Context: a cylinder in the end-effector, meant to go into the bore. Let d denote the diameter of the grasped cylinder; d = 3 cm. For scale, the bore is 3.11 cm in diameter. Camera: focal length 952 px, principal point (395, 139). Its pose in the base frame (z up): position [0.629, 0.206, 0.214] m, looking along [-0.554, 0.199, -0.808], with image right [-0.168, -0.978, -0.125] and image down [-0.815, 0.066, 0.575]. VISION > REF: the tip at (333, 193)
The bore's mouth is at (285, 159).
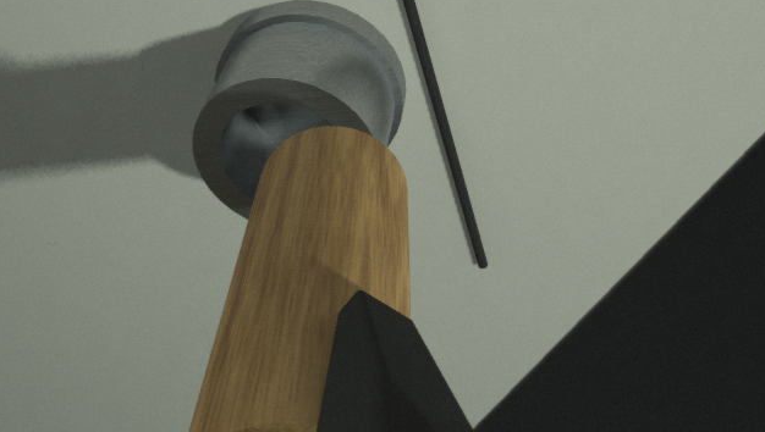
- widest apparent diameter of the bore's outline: 136 px
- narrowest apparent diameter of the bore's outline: 105 px
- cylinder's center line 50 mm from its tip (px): (314, 347)
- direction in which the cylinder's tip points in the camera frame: [0.00, -0.42, 0.91]
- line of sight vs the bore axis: 39.1°
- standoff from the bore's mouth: 23.5 mm
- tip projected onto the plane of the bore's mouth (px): (352, 127)
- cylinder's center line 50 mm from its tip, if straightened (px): (277, 388)
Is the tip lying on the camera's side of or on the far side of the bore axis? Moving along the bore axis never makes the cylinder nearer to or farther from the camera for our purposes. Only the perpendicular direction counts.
camera's side
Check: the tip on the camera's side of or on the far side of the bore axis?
camera's side
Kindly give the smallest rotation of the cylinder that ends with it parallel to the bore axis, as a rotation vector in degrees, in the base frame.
[-9, -9, 0]
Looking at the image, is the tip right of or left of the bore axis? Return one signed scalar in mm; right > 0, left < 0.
12.0
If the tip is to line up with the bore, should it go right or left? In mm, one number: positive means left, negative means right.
12.0
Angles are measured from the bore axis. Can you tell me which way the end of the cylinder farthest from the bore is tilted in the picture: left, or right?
Right
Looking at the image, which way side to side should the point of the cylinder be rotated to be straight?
Right
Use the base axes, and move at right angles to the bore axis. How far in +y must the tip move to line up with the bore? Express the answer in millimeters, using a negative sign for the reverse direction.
17.3
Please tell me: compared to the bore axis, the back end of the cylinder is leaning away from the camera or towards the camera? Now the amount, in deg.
towards, 12.1°
